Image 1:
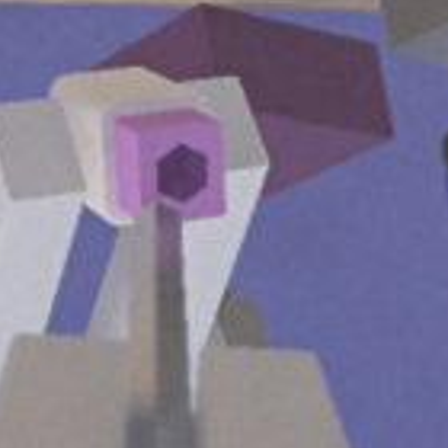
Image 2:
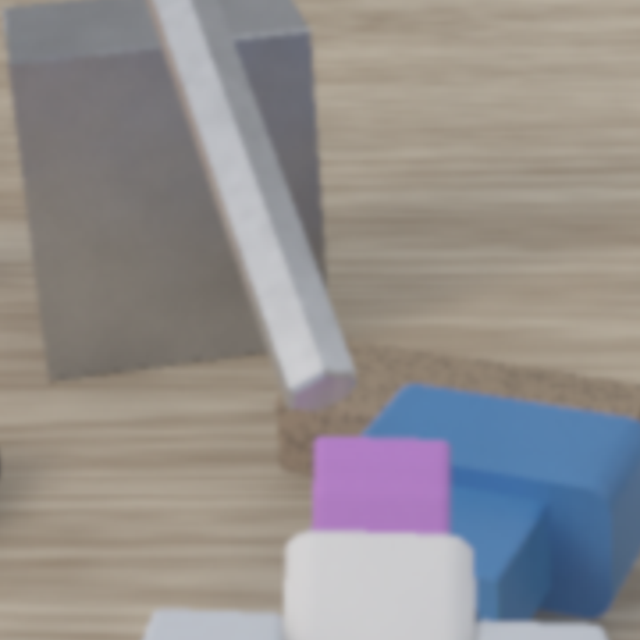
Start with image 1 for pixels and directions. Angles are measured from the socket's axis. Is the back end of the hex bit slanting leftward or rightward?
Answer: It slants leftward.
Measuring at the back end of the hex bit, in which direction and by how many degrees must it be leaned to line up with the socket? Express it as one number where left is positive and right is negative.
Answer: -19°
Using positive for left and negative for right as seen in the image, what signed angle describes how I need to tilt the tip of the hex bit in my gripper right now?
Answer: 19°
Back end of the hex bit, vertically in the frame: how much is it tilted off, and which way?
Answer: 3°, down
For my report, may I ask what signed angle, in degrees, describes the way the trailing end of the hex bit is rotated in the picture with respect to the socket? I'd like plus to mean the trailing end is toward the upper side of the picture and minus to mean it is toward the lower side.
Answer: -3°
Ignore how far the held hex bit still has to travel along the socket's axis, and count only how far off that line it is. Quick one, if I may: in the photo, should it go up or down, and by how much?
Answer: Up, 3.9 mm
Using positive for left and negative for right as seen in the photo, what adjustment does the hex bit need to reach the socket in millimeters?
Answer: -3.7 mm
